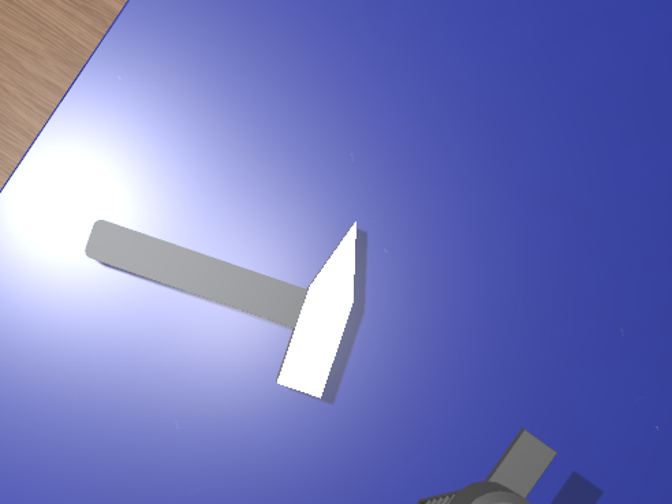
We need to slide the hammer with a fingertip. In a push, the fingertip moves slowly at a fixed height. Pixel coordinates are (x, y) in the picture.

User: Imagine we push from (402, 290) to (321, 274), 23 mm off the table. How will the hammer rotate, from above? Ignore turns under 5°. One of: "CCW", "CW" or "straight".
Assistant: CCW

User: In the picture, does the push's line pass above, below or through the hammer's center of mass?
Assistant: Above it

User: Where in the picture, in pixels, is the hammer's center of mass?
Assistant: (310, 318)
